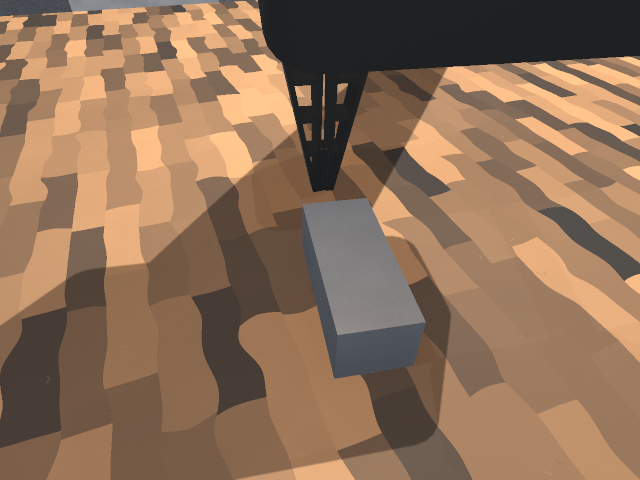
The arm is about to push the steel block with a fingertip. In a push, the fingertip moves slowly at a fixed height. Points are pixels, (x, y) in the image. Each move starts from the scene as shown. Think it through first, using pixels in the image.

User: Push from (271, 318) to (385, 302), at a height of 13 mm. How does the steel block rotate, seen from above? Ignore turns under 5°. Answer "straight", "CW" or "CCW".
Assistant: Center of mass: (352, 277)
Looking along the push, its line passes 14 mm right of the center of mass.
Pushing on the right turns it counterclockwise.
Answer: CCW

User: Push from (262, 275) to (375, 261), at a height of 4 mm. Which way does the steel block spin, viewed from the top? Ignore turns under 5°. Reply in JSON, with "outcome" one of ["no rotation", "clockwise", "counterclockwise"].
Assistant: Center of mass: (352, 277)
Looking along the push, its line passes 14 mm left of the center of mass.
Pushing on the left turns it clockwise.
Answer: {"outcome": "clockwise"}

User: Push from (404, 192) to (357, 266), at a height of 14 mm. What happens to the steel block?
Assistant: Center of mass: (352, 277)
The line of the push goes through the center of mass.
The fingertip meets that side 52° from head-on, so it slides along it, and the force ends up right of the center of mass.
That turns it counterclockwise.
Answer: It slides, and turns counterclockwise by about 15° (seen from above).

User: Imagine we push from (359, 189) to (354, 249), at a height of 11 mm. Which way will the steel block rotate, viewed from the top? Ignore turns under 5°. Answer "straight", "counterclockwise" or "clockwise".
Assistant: Center of mass: (352, 277)
The line of the push goes through the center of mass.
That leaves almost no lever to turn it.
Answer: straight

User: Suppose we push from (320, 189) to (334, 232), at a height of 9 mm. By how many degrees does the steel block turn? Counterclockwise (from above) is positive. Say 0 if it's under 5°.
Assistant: Center of mass: (352, 277)
The line of the push goes through the center of mass.
That leaves almost no lever to turn it.
Answer: 0

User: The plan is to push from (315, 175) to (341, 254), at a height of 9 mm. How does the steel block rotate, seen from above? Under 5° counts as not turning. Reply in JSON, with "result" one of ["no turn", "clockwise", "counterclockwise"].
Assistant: Center of mass: (352, 277)
The line of the push goes through the center of mass.
That leaves almost no lever to turn it.
Answer: {"result": "no turn"}

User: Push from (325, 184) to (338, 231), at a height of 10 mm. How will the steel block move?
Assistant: Center of mass: (352, 277)
The line of the push goes through the center of mass.
That leaves almost no lever to turn it.
Answer: It slides along with almost no turn.

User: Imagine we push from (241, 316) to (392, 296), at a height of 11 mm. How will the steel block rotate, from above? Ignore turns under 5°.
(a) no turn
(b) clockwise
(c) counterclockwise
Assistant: Center of mass: (352, 277)
Looking along the push, its line passes 10 mm right of the center of mass.
Pushing on the right turns it counterclockwise.
Answer: c
